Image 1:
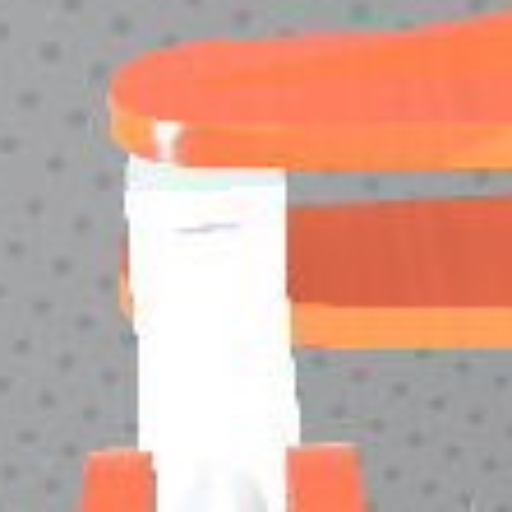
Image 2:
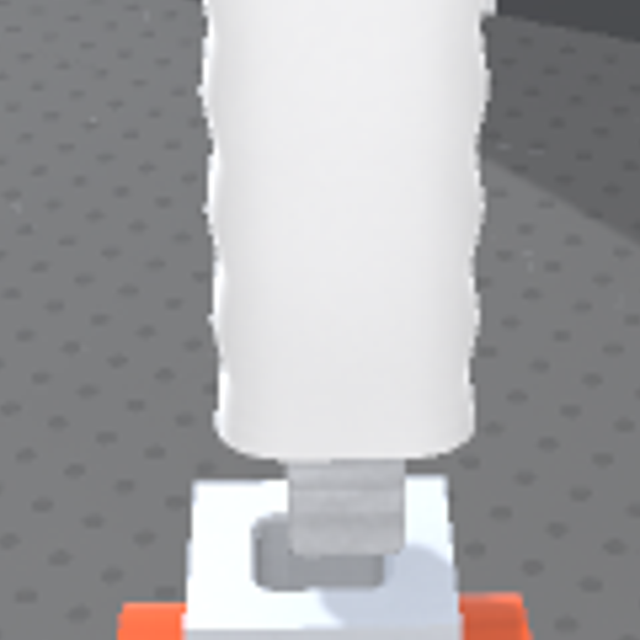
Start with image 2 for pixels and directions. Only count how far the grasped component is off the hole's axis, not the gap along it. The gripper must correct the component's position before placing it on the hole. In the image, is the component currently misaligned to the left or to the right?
To the right
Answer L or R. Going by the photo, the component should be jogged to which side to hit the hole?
L
